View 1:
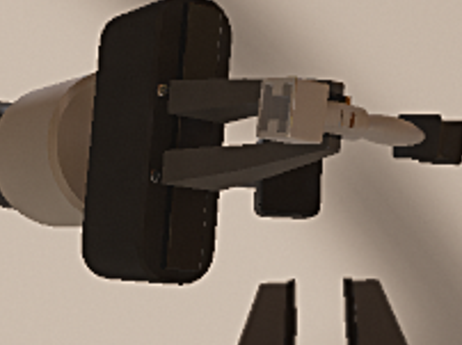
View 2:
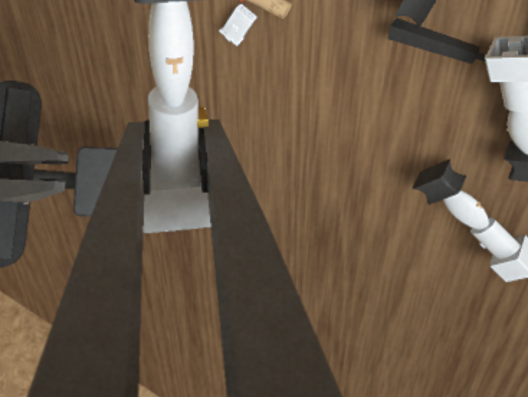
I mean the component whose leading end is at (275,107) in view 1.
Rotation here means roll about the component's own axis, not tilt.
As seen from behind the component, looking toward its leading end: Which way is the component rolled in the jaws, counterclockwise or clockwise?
Counterclockwise
